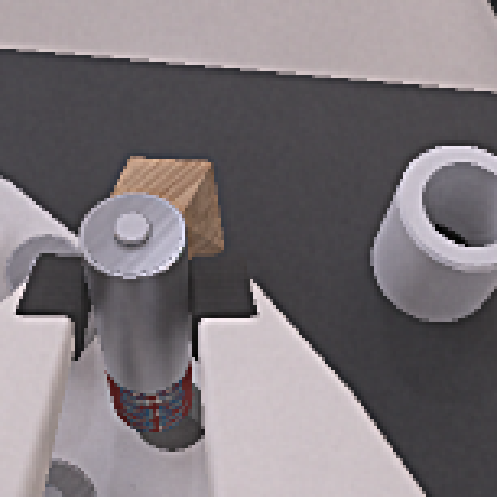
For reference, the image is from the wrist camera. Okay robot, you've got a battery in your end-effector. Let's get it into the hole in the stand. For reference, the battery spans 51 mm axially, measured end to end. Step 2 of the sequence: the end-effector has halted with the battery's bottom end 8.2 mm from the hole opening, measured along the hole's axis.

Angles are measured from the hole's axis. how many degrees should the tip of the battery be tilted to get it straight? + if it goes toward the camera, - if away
-9°
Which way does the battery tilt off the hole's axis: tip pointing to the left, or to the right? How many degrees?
right, 2 degrees
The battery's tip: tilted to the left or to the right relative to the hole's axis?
right
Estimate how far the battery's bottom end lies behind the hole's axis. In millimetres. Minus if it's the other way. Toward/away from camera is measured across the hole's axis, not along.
0.9
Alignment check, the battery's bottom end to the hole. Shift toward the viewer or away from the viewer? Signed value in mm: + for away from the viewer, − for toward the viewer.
-0.9
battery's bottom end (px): (152, 397)
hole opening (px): (172, 413)
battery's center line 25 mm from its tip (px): (144, 328)
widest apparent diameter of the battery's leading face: 80 px
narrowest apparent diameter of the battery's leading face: 70 px
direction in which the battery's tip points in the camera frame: [0.04, 0.74, 0.67]
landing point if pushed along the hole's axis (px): (153, 409)
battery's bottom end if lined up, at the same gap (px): (172, 401)
